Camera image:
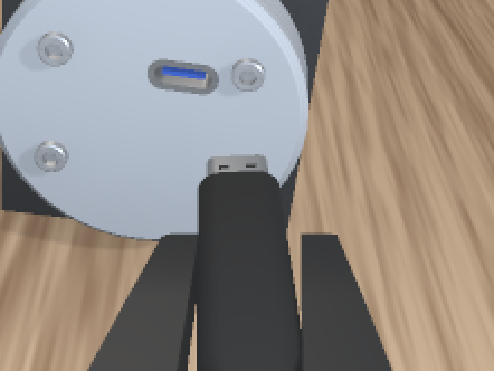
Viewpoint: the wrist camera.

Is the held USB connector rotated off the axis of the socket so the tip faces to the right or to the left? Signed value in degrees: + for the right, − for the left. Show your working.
Tip at (236, 162)
30 mm back along its center line: (246, 296)
If it were straight, that would be at (222, 304)
The difference has a component of 22.3 px to the right
At about 9.15 px/mm, that's 22.3 / 9.15 = 2.4 mm
Its rear end leans asin(2.4 / 30) = 5° that way, so its tip points to the left
Answer: -5
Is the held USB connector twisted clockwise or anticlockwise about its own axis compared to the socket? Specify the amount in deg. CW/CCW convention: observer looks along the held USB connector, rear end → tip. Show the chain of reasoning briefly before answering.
Across its tip, its midline runs from (207, 164) to (266, 161)
Matched to the socket, that would run from (207, 160) to (266, 165)
So it's rolled about 9° anticlockwise
Answer: anticlockwise, 9°
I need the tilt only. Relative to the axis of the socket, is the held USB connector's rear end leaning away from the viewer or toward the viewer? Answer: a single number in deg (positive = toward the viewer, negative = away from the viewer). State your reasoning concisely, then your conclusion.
If it were straight, the held USB connector would be seen about 31° from end-on
It's seen about 29° from end-on
Its rear end leans 31 - 29 = 2° toward the viewer, so its tip points away from the viewer
Answer: 2
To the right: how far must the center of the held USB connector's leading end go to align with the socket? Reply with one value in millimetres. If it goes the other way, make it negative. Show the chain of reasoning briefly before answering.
Tip at (236, 162), socket at (183, 77)
Gap along the axis ≈ 17.3 mm
Pushed straight in, it lands at (242, 104)
Its miss has a component of 63.4 px to the right
Scale that way ≈ 6.56 px/mm
Offset = 63.4 / 6.56 = 9.7 mm
Answer: -9.7
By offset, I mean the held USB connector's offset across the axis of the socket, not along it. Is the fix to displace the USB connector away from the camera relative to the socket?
No
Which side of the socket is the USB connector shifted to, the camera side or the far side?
The far side, 3.0 mm.
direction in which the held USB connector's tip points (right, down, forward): [-0.10, -0.43, 0.90]
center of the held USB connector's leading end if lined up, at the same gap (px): (169, 133)
